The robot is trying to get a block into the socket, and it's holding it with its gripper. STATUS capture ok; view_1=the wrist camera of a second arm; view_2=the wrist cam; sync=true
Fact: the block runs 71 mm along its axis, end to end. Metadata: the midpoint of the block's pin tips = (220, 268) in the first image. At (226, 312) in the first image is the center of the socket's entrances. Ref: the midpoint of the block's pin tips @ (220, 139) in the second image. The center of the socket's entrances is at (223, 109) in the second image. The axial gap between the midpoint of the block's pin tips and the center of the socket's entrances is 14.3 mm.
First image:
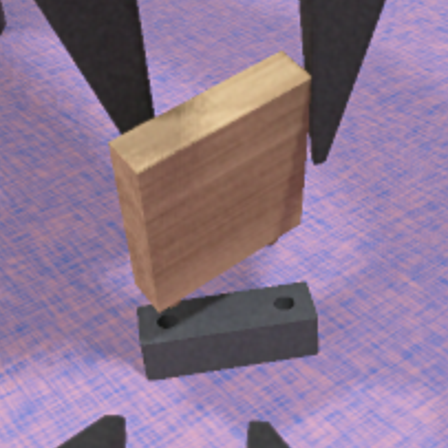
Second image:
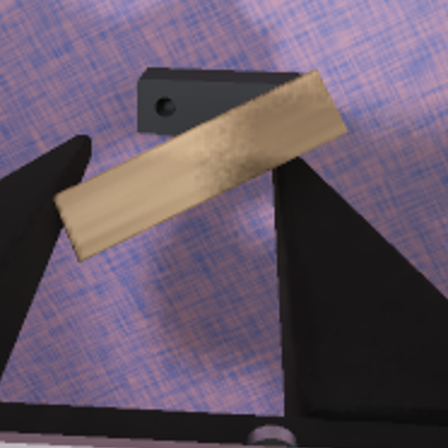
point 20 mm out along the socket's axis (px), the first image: (220, 263)
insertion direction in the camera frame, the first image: [0.06, 0.78, 0.62]
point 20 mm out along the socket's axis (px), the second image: (220, 130)
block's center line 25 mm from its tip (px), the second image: (215, 145)
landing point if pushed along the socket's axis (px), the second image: (222, 123)
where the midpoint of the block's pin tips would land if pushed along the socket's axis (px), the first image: (224, 302)

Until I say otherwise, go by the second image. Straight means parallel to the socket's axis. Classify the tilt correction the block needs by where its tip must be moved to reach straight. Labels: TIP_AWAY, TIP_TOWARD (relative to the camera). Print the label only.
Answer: TIP_TOWARD

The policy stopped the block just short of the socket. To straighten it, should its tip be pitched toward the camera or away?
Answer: Its tip should be pitched toward the camera.

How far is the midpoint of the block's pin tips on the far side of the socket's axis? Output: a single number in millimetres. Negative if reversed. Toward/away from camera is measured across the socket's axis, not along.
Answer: +5

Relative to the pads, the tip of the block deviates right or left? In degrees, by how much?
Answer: right, 1 deg

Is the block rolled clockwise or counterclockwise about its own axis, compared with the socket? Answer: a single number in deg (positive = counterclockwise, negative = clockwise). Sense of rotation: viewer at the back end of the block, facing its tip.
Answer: +28

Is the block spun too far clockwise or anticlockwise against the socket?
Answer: anticlockwise

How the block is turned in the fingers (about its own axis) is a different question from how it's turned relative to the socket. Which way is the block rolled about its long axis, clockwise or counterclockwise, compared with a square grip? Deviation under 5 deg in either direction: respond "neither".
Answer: counterclockwise

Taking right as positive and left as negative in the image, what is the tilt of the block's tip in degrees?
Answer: 3°

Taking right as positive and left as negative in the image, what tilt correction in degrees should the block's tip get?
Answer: -3°

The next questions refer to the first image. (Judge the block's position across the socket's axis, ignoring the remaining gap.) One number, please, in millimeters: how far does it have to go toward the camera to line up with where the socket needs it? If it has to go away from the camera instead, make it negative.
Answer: +5 mm

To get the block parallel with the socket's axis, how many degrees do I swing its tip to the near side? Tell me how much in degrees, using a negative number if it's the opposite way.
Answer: +17
